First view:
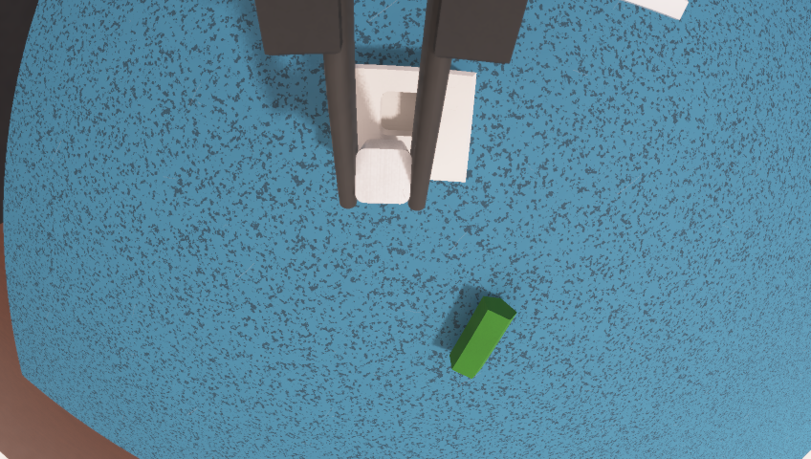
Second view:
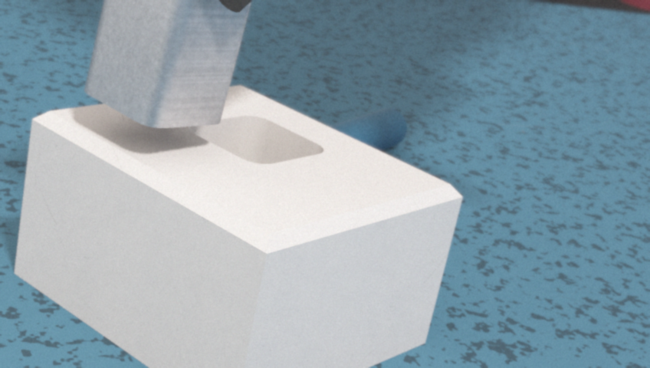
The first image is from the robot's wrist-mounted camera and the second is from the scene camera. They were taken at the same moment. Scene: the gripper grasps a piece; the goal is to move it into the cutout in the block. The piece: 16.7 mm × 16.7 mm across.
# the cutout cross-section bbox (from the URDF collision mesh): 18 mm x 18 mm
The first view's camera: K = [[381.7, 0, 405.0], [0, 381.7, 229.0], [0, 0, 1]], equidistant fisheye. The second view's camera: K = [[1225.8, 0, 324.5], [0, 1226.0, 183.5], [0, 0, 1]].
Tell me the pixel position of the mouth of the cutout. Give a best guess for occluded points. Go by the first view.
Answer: (402, 114)
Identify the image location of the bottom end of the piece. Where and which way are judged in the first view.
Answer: (384, 160)
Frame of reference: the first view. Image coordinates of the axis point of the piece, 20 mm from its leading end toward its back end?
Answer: (383, 167)
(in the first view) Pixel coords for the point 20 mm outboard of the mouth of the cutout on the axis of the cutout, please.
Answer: (402, 119)
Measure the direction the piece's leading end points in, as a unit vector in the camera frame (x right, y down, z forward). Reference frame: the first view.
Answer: [-0.05, -0.31, 0.95]
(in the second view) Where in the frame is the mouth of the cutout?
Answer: (256, 138)
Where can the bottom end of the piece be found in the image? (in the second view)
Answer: (152, 106)
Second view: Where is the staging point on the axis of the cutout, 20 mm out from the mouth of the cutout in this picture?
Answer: (278, 21)
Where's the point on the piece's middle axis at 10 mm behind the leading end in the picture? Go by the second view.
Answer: (167, 44)
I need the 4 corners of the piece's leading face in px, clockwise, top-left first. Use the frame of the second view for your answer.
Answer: (76, 88), (155, 85), (227, 123), (149, 129)
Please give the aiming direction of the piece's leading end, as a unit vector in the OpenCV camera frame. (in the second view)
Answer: [-0.27, 0.91, 0.31]
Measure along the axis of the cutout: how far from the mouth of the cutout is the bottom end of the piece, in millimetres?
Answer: 5.6 mm
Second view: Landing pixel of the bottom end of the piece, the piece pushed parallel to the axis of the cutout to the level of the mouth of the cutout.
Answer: (147, 139)
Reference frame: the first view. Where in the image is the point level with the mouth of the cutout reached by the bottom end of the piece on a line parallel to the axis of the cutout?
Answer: (384, 157)
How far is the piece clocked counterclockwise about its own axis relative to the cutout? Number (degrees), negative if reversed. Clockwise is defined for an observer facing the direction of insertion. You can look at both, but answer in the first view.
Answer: 1
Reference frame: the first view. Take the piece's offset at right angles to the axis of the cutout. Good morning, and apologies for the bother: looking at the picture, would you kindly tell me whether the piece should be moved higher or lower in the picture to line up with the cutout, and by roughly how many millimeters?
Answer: Higher, by 17.9 mm
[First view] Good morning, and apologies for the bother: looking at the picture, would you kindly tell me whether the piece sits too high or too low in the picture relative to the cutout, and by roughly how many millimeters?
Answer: Too low, by 17.9 mm
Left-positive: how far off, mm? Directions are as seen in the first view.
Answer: 7.2 mm
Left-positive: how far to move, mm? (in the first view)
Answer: -7.2 mm
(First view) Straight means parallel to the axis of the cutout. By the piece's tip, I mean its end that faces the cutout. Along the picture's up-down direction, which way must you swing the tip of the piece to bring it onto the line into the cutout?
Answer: Upward
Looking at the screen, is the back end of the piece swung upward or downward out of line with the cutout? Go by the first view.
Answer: upward
